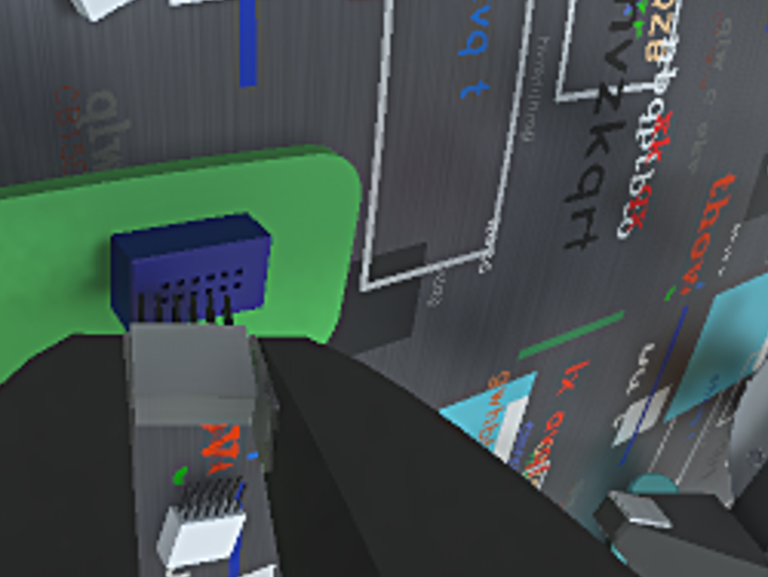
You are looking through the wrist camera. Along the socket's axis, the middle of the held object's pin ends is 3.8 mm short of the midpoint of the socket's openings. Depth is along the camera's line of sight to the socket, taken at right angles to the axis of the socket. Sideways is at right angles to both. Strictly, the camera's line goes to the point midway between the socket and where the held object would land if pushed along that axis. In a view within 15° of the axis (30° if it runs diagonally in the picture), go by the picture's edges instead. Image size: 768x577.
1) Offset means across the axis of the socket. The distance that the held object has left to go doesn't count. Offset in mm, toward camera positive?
3.4 mm

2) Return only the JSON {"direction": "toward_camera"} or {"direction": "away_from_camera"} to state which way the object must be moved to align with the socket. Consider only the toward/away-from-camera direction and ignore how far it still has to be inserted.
{"direction": "away_from_camera"}

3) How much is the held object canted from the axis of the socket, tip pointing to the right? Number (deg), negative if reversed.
21

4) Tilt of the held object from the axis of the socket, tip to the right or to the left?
Right

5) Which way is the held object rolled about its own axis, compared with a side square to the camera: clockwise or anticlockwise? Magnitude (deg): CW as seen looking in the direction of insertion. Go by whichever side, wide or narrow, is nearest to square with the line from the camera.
8° clockwise

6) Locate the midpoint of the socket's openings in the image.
(202, 286)

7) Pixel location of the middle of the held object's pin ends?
(183, 302)

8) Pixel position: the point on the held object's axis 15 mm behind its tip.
(190, 374)

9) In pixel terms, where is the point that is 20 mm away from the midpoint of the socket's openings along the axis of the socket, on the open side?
(264, 360)

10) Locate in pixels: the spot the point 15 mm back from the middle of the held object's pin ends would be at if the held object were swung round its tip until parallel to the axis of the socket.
(228, 359)

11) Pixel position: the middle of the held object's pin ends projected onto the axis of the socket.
(213, 299)

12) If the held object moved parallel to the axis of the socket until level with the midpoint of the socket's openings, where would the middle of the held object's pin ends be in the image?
(173, 289)

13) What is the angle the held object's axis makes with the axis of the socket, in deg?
22
